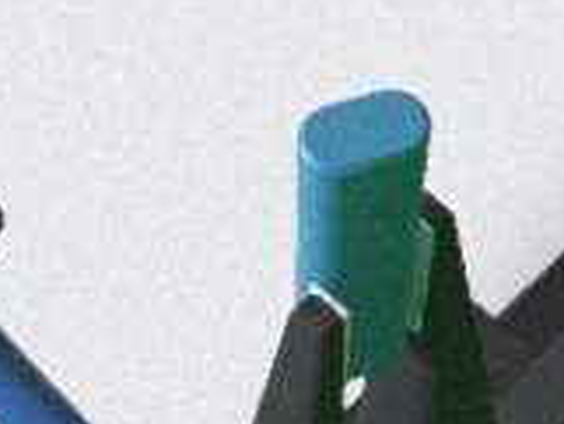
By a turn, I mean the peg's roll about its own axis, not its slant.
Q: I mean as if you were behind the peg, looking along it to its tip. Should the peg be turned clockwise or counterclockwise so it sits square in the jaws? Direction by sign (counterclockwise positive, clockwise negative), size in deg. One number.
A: -28
